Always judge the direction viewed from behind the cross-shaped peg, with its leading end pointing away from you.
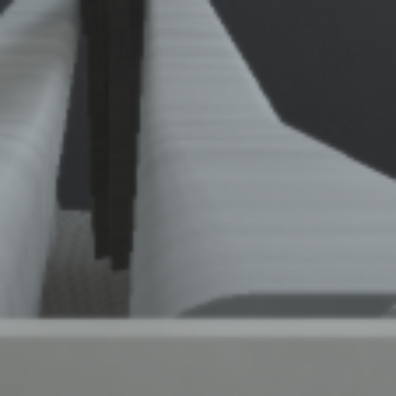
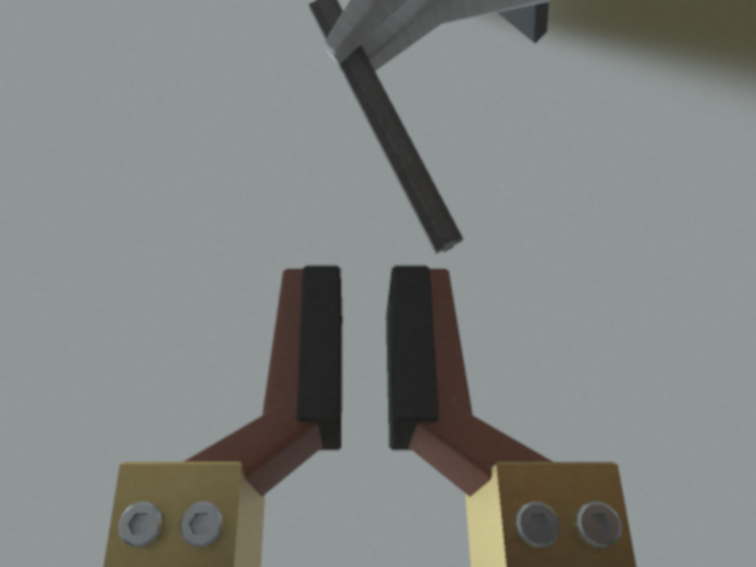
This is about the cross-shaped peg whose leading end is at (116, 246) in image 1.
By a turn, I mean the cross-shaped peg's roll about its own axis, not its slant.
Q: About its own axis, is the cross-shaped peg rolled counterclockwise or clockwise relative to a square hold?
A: counterclockwise

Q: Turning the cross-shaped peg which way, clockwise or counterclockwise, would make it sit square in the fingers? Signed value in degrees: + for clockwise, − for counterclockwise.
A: 12
